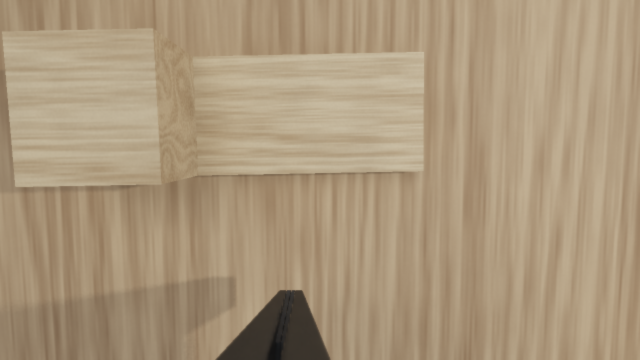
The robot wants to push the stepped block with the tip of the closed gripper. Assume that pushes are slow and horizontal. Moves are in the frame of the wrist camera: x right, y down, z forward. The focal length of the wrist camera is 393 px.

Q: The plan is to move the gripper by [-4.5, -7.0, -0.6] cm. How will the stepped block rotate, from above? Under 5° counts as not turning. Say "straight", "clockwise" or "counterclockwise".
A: straight

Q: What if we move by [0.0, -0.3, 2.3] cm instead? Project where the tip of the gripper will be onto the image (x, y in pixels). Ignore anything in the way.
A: [295, 281]

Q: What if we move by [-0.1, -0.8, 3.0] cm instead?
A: [293, 265]

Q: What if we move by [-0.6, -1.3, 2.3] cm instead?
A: [281, 257]

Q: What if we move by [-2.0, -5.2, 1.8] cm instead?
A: [243, 159]
